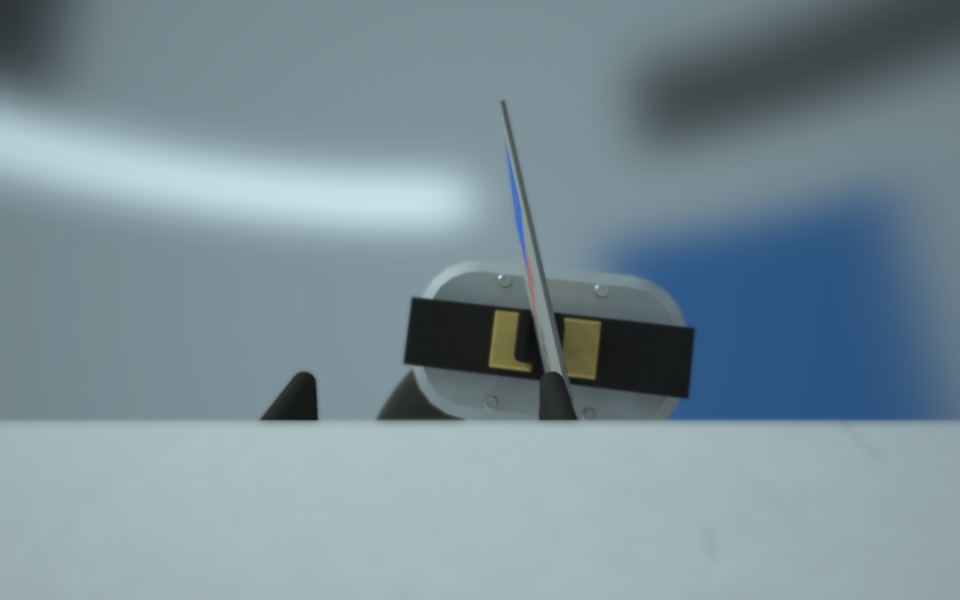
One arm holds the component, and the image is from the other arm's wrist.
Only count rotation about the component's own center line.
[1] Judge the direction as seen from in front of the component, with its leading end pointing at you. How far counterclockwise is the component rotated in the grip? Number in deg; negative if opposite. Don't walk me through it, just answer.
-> 18.8
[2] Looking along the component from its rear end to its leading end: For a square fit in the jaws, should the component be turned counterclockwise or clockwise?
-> Counterclockwise
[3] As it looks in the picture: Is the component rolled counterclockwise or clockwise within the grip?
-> Counterclockwise
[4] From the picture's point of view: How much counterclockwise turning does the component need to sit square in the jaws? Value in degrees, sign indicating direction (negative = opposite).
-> -18.8
